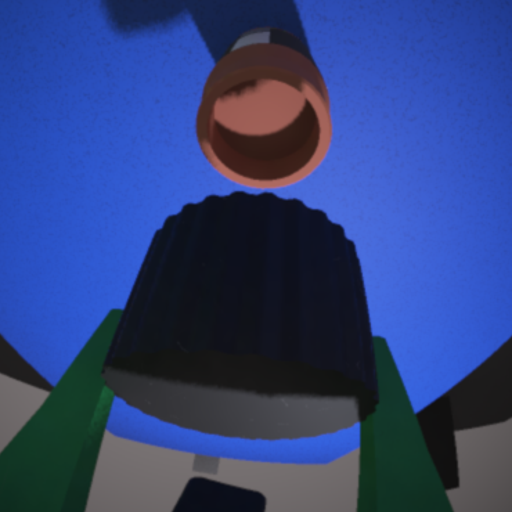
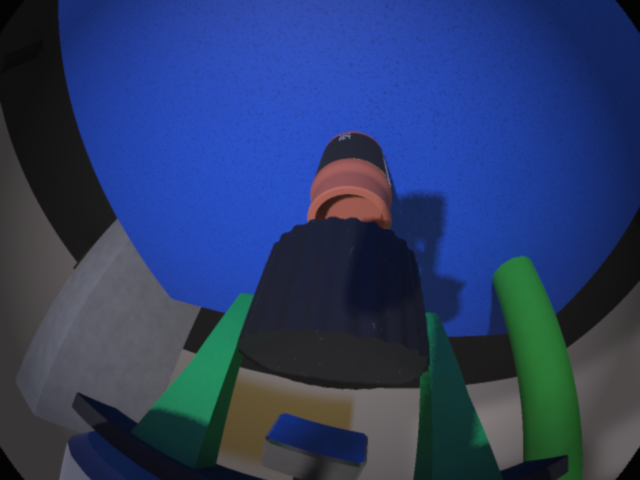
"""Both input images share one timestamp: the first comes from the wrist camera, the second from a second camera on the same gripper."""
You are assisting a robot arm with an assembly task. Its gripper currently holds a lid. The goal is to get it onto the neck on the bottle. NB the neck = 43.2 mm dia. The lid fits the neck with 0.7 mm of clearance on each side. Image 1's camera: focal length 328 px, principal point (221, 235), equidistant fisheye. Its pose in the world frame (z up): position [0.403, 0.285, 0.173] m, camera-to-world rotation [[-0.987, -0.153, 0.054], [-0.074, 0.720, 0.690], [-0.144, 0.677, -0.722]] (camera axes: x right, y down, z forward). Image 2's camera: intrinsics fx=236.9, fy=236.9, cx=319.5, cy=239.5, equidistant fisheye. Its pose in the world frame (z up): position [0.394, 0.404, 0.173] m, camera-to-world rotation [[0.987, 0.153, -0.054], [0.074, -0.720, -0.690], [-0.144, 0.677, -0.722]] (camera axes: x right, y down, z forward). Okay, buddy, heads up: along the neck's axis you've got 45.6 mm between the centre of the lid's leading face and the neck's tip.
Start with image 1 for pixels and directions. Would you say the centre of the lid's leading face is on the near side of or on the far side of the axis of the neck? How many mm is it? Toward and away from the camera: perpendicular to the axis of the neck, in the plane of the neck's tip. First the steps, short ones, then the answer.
Image 1: leading end at (252, 278), neck at (263, 133)
Image 2: leading end at (342, 276), neck at (349, 223)
Let g be the gap along the axis, d the offset away from image 1's camera, and s the offset to the right in image 1
s ≈ 0.9 mm
In image 1 it looks 32.5 mm out along the axis: 0.42 g + 0.91 d - 0.01 s = 32.5
In image 2 it looks 17.3 mm out along the axis: 0.63 g - 0.78 d - 0.02 s = 17.3
Solving: g = 45.6 mm, d = 14.7 mm
Answer: 14.7 mm to the far side

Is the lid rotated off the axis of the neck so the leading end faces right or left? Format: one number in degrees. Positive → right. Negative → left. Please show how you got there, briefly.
Leading end at (252, 278)
30 mm back along its center line: (237, 405)
If it were straight, that would be at (237, 405)
The difference has a component of 0.0 px right
At about 5.6 px/mm, that's 0.0 / 5.6 = 0.0 mm
Its rear end leans asin(0.0 / 30) = 0° that way
Answer: 0
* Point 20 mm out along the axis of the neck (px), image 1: (260, 165)
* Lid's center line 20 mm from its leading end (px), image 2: (336, 332)
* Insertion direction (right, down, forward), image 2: [0.14, -0.68, 0.72]
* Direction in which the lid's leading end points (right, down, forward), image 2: [0.14, -0.68, 0.72]
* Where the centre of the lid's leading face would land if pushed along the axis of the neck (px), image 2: (349, 199)
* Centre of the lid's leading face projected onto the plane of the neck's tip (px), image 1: (262, 172)
